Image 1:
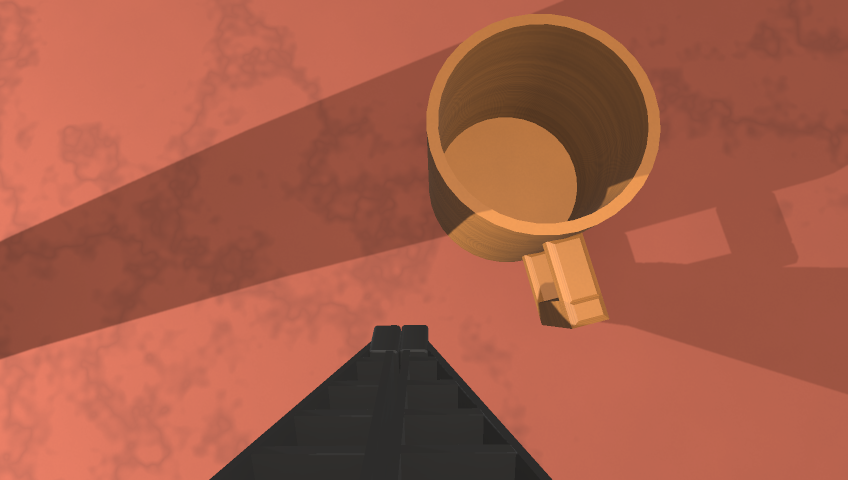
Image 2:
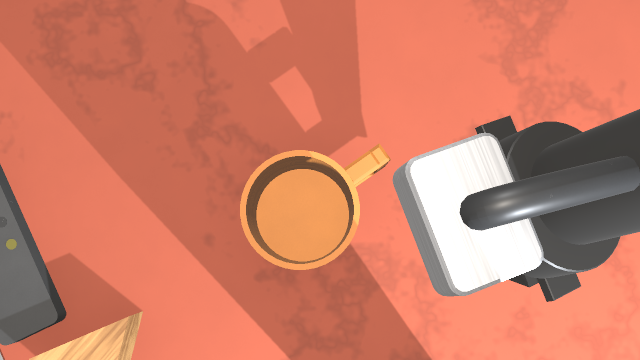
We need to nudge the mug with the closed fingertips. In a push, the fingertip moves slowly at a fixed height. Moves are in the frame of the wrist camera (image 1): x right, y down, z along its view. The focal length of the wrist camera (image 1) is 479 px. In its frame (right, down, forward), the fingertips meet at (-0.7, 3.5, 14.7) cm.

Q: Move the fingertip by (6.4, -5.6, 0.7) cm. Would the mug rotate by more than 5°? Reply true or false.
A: true
